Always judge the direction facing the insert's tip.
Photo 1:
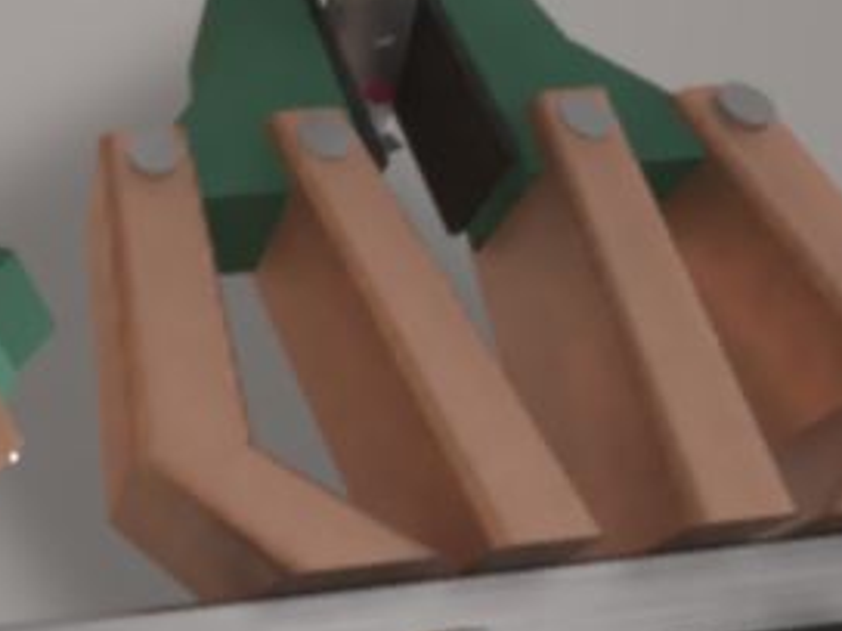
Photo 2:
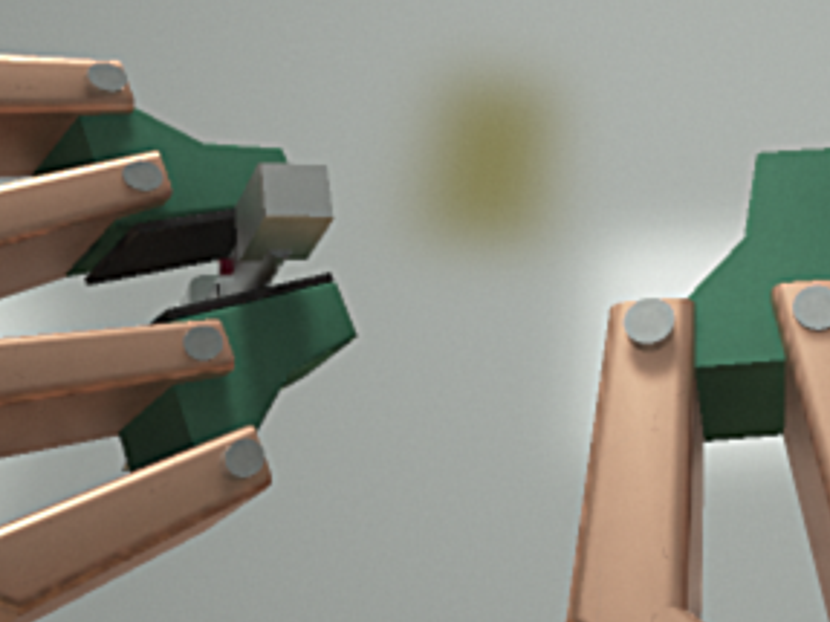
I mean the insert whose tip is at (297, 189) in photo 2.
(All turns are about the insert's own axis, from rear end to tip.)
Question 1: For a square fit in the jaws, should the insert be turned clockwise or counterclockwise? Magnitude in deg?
counterclockwise, 15.8 deg

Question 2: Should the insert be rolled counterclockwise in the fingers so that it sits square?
yes
